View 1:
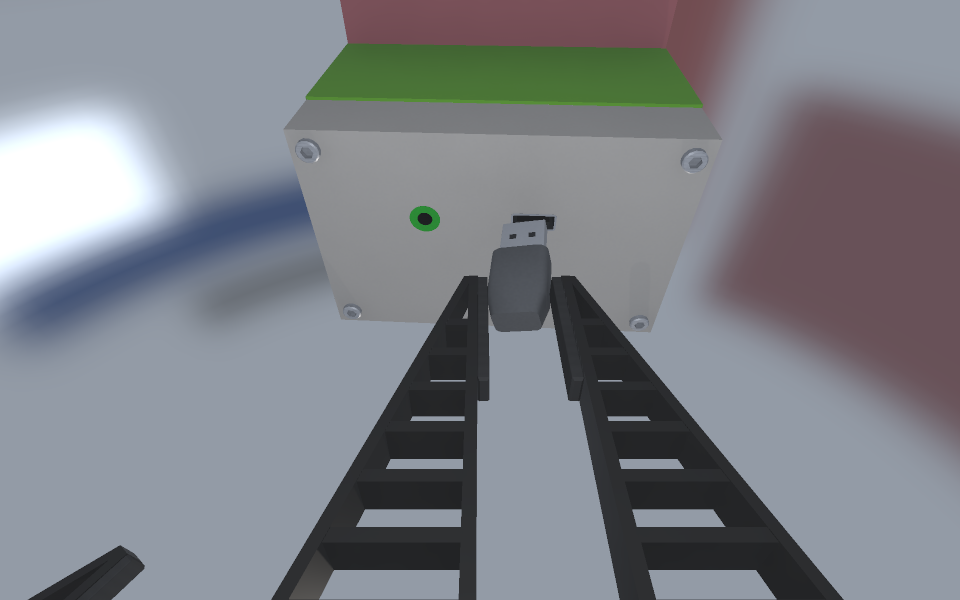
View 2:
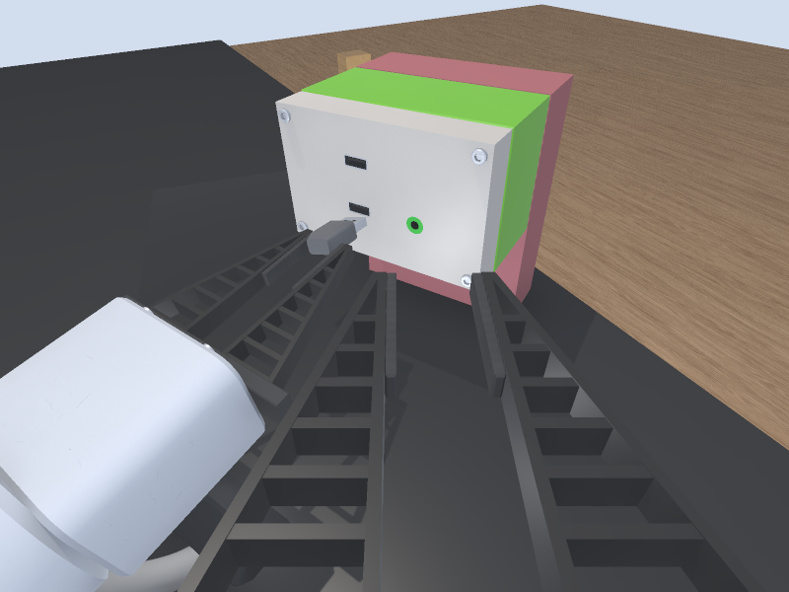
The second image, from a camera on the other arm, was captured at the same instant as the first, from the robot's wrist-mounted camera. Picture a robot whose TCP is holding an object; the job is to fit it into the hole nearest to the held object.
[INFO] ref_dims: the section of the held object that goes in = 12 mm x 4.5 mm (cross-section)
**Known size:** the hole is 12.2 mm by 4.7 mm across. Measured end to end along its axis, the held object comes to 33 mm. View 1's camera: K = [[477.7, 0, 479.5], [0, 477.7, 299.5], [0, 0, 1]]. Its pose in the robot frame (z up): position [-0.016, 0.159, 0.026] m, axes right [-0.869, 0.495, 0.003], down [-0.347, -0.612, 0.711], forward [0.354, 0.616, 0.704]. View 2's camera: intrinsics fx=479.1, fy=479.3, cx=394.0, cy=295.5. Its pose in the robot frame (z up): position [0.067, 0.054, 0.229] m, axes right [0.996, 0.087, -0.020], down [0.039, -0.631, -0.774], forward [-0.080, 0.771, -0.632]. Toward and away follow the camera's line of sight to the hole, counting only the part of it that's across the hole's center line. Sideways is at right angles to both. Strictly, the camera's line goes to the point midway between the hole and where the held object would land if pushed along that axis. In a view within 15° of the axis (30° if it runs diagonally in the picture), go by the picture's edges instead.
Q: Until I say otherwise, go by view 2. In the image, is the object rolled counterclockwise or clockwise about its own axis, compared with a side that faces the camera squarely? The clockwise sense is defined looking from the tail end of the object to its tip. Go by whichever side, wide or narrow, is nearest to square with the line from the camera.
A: clockwise
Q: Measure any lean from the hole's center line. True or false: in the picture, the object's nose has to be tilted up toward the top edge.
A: True
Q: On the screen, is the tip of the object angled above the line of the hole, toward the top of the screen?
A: No
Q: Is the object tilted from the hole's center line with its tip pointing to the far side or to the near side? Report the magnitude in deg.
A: 8° to the far side
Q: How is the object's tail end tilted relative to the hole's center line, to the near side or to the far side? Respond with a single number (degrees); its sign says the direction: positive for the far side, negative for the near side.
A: -8
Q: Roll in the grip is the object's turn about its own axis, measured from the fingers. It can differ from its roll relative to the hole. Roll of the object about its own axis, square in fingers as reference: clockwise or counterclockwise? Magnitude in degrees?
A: 15° counterclockwise
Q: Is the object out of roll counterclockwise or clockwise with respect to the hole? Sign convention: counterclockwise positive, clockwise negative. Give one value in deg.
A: 14
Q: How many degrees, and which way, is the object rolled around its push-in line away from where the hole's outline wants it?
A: 14° counterclockwise.
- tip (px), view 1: [525, 227]
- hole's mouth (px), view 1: [533, 222]
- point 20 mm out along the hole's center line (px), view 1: [534, 266]
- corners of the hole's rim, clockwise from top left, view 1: [513, 215], [554, 216], [553, 229], [512, 228]
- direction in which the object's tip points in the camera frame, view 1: [0.12, -0.78, 0.61]
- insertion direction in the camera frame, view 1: [0.06, -0.70, 0.71]
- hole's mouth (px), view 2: [359, 209]
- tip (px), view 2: [356, 221]
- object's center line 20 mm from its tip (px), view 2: [334, 235]
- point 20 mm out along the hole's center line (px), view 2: [335, 227]
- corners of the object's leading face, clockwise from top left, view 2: [345, 216], [365, 216], [367, 225], [347, 225]
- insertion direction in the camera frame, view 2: [0.52, -0.55, 0.66]
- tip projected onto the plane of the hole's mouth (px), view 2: [363, 215]
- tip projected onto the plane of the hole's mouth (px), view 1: [525, 214]
